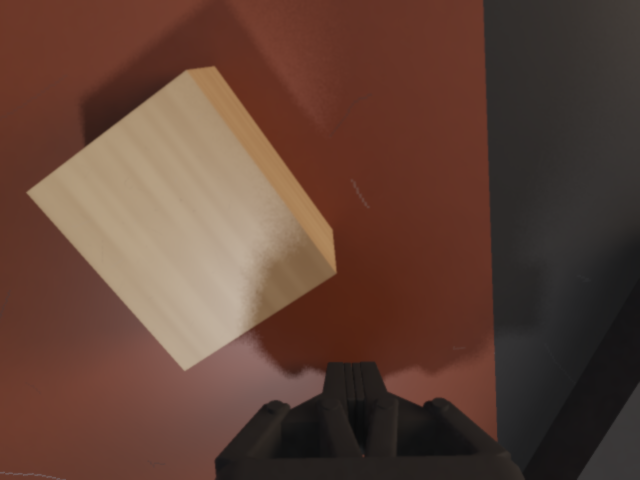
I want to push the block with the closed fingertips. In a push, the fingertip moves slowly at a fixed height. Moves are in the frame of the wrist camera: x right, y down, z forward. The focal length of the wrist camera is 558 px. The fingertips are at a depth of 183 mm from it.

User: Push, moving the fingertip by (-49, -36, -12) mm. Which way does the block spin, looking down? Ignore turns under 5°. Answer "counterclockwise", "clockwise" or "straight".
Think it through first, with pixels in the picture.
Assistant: The push goes from (351, 388) to (192, 281).
In the picture, it goes mostly left.
The center of mass is at (200, 213). Projected to the push's height, it's at (206, 204).
The push's line passes below the center of mass.
Pushing left, below the center of mass, turns it clockwise.
Answer: clockwise
